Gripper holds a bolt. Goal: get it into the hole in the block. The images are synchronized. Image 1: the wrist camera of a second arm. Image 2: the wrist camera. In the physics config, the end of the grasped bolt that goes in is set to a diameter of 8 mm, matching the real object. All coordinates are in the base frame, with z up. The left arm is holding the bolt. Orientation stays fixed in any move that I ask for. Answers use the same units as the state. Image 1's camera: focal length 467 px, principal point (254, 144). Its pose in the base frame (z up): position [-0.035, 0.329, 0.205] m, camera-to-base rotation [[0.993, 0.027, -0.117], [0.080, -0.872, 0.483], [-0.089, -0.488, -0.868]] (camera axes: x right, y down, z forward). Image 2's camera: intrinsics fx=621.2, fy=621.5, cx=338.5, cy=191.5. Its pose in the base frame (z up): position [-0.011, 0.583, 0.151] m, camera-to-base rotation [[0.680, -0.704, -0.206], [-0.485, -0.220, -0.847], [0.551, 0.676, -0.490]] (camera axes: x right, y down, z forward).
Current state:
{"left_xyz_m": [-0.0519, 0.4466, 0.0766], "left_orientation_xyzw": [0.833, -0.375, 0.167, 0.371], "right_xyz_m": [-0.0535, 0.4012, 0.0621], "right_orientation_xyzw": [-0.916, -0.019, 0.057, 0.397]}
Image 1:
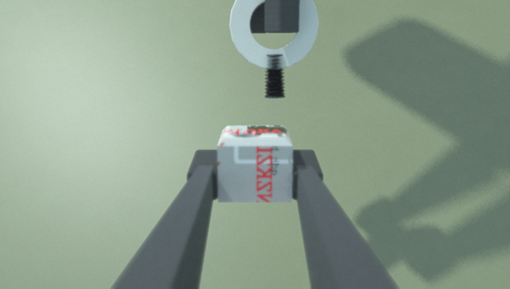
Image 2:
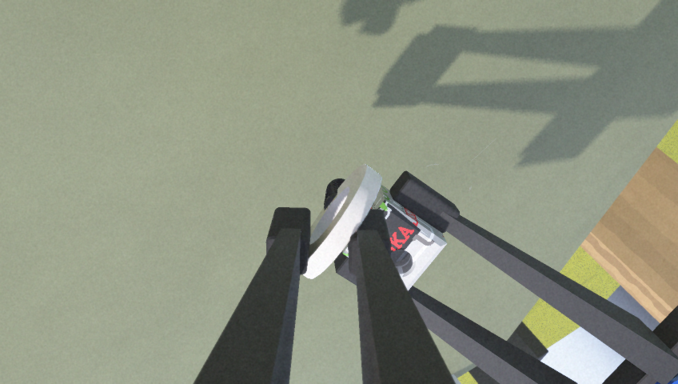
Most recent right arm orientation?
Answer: [-0.916, -0.019, 0.057, 0.397]
